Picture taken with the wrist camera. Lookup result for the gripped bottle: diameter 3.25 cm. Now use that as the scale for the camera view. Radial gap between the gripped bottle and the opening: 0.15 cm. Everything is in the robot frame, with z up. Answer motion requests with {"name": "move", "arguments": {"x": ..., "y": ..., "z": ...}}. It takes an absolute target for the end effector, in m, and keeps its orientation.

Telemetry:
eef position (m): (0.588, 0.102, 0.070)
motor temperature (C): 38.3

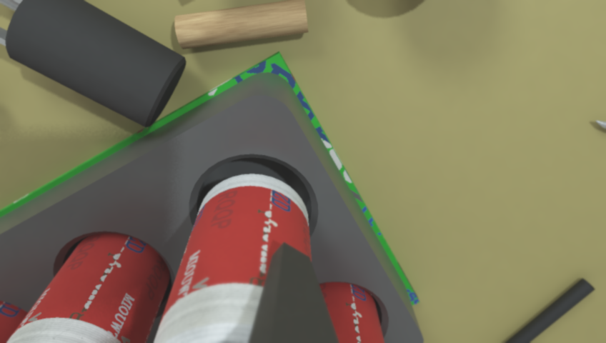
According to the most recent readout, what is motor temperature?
38.3 C
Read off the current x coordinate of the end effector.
0.588 m
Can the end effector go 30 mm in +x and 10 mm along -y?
{"name": "move", "arguments": {"x": 0.618, "y": 0.092, "z": 0.070}}
